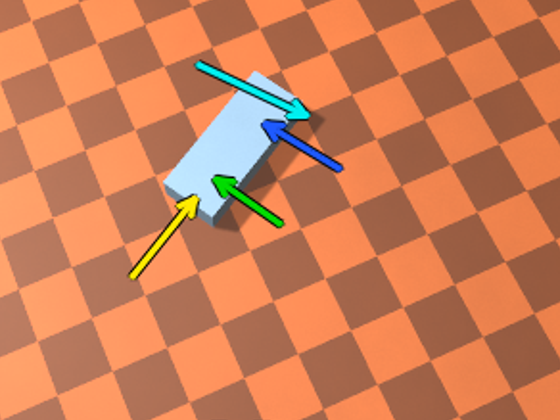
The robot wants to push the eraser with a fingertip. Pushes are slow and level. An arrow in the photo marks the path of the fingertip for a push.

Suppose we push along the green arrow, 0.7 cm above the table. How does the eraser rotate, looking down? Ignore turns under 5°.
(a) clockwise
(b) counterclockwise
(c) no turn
a
